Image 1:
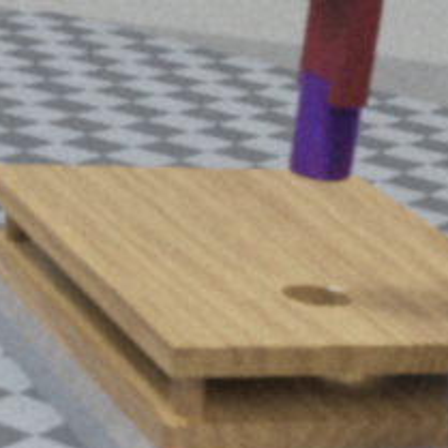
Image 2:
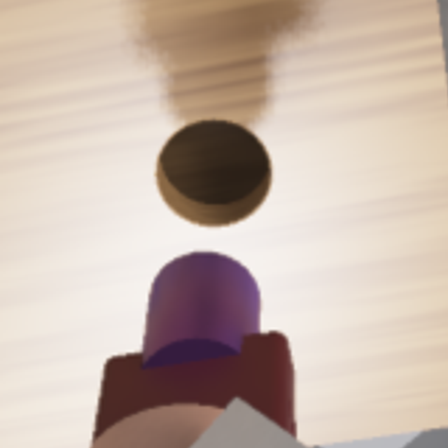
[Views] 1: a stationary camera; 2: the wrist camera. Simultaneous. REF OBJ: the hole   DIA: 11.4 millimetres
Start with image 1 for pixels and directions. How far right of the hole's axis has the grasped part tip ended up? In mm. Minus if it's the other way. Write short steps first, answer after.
Tip at (319, 173), hole at (316, 295)
Gap along the axis ≈ 19.9 mm
Pushed straight in, it lands at (300, 293)
Its miss has a component of 16.2 px left
Scale that way ≈ 6.17 px/mm
Offset = 16.2 / 6.17 = 2.6 mm
Answer: -2.6
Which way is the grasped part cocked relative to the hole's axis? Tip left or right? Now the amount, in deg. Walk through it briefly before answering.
Tip at (319, 173)
20 mm back along its center line: (339, 46)
If it were straight, that would be at (339, 46)
The difference has a component of 0.0 px left
At about 6.48 px/mm, that's 0.0 / 6.48 = 0.0 mm
Its rear end leans asin(0.0 / 20) = 0° that way
Answer: 0 deg
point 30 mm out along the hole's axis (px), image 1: (345, 111)
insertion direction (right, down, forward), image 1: [-0.11, 0.89, 0.44]
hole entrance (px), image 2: (213, 174)
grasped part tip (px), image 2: (204, 298)
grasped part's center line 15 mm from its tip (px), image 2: (198, 387)
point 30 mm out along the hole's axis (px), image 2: (202, 329)
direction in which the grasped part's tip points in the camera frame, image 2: [0.07, -0.61, 0.79]
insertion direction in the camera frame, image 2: [0.07, -0.61, 0.79]
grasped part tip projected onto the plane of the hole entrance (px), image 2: (212, 199)
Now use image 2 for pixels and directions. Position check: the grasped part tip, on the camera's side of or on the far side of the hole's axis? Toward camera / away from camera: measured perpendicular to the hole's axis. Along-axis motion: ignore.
far side
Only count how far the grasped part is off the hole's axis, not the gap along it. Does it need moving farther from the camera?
No.
